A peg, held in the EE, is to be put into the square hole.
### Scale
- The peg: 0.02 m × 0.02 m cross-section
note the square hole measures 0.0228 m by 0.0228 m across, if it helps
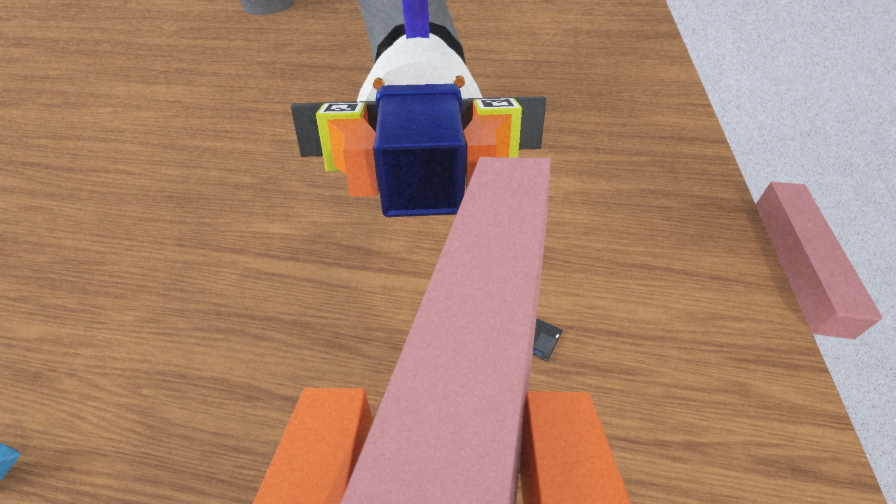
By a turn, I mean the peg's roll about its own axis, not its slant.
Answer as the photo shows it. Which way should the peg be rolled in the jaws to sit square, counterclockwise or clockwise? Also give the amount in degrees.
clockwise, 5 deg
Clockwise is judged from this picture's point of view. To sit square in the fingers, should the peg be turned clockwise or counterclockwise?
clockwise
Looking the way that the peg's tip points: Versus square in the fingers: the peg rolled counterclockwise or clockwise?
counterclockwise
